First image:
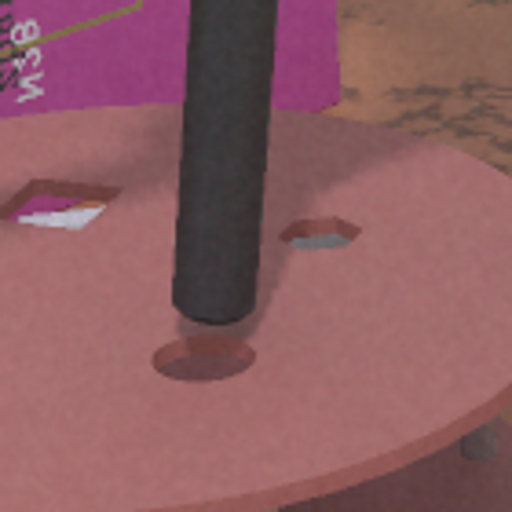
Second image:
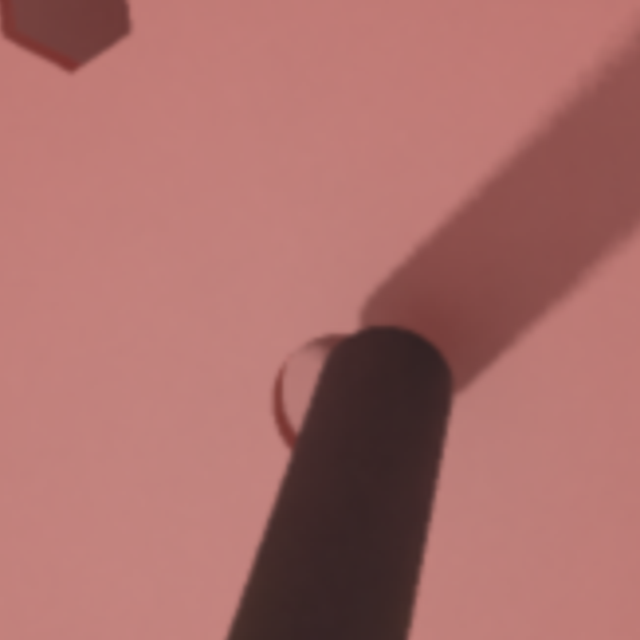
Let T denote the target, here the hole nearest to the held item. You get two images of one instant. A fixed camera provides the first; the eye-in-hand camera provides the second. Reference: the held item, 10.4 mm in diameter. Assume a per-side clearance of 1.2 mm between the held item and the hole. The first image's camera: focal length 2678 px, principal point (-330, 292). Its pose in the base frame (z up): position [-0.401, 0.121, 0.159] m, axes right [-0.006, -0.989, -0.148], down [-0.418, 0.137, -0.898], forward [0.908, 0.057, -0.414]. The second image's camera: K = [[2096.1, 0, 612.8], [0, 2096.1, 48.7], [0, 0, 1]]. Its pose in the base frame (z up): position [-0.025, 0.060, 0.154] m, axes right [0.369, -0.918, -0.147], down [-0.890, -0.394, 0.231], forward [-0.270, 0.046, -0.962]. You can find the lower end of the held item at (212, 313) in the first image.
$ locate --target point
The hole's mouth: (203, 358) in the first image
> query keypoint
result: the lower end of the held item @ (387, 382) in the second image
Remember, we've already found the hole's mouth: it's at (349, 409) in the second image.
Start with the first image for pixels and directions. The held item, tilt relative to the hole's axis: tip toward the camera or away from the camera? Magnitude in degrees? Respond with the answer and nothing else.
toward, 4 deg
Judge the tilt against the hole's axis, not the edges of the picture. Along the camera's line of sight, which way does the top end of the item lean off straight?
Away from the camera
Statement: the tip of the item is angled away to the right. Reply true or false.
false
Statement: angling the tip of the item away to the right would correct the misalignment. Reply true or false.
true
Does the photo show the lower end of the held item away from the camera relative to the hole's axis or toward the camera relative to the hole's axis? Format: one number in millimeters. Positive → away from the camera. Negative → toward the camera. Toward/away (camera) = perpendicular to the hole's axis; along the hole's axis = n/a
+5.4
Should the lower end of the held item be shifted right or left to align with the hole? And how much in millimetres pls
left, 1.5 mm
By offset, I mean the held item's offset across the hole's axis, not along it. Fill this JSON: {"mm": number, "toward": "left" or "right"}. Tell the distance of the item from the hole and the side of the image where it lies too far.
{"mm": 1.5, "toward": "right"}
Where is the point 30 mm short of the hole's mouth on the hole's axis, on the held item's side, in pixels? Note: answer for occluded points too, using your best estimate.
(186, 135)
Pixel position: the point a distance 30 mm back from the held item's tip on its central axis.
(228, 84)
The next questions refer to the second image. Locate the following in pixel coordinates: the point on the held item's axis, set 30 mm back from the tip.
(338, 569)
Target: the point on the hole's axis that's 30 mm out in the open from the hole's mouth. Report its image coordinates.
(226, 591)
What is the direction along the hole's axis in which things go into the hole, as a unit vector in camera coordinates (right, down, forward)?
[0.15, -0.23, 0.96]
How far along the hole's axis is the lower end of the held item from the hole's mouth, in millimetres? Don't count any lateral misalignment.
3.4 mm
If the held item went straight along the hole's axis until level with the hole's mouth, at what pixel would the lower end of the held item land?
(398, 366)
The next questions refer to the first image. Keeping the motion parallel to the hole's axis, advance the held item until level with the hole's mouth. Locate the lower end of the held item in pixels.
(214, 337)
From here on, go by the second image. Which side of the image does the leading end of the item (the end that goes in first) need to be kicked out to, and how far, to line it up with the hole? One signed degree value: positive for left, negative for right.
-8°
